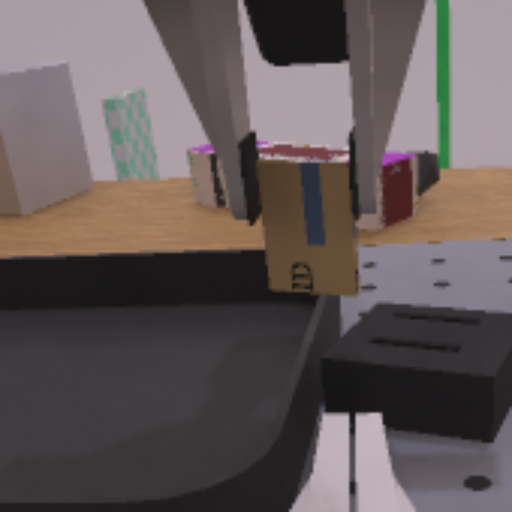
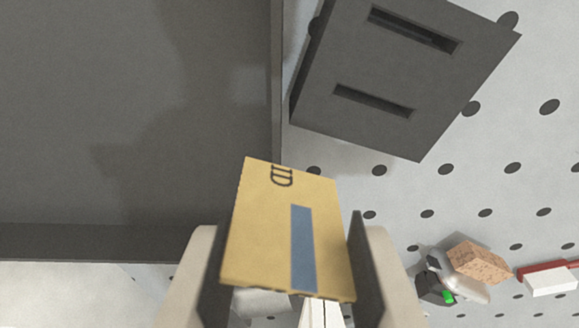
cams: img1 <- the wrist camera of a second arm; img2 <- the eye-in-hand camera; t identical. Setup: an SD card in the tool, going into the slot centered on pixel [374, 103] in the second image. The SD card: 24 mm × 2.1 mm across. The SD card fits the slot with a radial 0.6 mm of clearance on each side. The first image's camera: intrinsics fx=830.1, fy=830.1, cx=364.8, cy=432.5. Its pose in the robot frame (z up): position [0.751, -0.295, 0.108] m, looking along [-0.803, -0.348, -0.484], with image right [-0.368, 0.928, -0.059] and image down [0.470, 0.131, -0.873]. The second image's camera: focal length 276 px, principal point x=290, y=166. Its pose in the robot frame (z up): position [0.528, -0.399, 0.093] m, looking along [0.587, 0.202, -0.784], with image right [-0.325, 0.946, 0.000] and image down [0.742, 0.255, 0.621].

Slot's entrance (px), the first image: x=414, y=344
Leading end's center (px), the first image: x=314, y=292
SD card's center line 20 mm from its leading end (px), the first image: x=307, y=212
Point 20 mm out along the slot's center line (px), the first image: x=411, y=272
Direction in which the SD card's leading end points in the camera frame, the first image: [0.06, 0.87, 0.48]
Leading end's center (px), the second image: x=290, y=171
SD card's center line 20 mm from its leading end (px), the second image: x=290, y=233
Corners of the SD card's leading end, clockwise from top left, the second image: x=245, y=155, x=334, y=179, x=331, y=184, x=244, y=162
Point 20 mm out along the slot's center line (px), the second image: x=394, y=140
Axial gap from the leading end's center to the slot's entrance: 19.2 mm
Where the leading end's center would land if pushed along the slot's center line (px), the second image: x=290, y=132
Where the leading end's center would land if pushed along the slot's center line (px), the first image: x=321, y=362
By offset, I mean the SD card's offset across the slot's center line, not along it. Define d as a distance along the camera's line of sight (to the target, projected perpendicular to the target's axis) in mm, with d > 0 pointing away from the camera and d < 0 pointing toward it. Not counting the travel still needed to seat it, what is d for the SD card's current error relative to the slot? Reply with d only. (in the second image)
2.4
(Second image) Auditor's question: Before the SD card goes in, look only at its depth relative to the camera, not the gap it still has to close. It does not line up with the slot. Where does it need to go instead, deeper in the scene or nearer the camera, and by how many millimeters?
Nearer the camera, 2.4 mm
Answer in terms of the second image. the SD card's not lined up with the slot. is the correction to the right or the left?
to the right
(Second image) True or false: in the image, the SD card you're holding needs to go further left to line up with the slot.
False
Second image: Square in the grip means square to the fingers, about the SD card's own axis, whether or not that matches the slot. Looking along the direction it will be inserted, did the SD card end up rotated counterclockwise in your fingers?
No
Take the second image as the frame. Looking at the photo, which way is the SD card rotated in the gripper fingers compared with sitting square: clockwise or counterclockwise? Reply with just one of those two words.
clockwise
